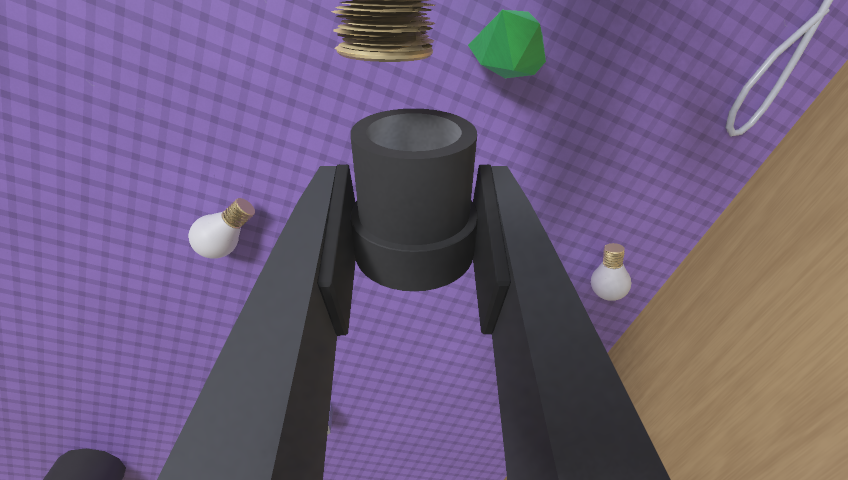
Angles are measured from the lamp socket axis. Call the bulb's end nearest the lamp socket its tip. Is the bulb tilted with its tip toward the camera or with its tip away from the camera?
It's tilted 5° with its tip toward the camera.
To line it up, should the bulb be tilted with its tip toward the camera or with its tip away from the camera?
Tilt it 5° with its tip away from the camera.
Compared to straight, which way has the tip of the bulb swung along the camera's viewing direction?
Toward the camera
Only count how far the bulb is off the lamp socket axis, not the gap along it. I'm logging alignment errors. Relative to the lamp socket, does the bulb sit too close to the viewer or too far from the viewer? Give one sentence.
It sits too far from the viewer.
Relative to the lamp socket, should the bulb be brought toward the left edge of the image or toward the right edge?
It should be brought toward the right edge.
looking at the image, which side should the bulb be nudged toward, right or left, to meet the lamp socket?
right
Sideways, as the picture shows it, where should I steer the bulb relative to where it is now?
Further right
